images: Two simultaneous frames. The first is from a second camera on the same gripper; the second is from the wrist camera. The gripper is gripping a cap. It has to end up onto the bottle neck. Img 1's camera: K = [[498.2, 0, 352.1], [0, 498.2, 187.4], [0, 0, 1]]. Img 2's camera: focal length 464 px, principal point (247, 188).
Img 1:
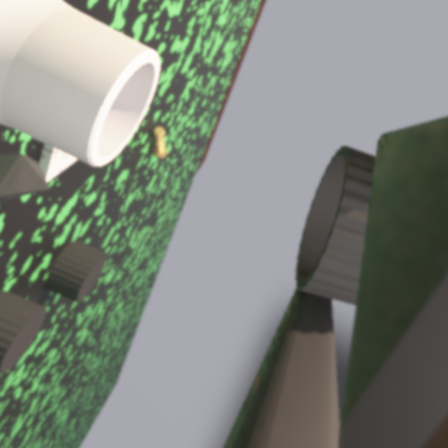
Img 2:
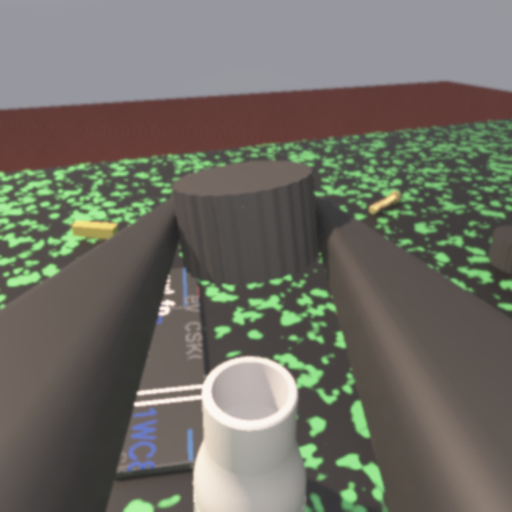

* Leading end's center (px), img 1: (320, 216)
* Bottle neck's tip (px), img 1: (128, 110)
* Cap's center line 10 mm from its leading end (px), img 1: (364, 230)
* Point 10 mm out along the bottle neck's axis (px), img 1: (175, 133)
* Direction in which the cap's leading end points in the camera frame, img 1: [-0.92, -0.31, -0.23]
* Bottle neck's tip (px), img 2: (250, 388)
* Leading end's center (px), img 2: (251, 254)
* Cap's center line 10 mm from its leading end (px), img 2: (246, 212)
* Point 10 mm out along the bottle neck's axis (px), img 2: (250, 359)
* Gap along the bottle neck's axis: 43.5 mm
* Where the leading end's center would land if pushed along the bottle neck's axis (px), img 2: (250, 402)
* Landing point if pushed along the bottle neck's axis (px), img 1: (117, 116)

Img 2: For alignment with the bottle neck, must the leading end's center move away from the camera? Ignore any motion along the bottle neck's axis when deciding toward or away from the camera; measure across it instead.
Yes

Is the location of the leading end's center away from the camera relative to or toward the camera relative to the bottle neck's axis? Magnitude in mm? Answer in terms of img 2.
4.7 mm toward

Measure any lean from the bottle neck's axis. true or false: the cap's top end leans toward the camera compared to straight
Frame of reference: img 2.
false

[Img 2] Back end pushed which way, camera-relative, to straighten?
Toward the camera.

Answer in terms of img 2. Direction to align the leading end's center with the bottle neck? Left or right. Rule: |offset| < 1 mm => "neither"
neither

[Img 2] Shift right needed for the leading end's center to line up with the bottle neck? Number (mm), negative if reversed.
-0.2

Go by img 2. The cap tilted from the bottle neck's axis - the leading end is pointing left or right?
Right

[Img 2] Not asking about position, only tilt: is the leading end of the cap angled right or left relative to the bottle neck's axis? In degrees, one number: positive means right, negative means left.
+7
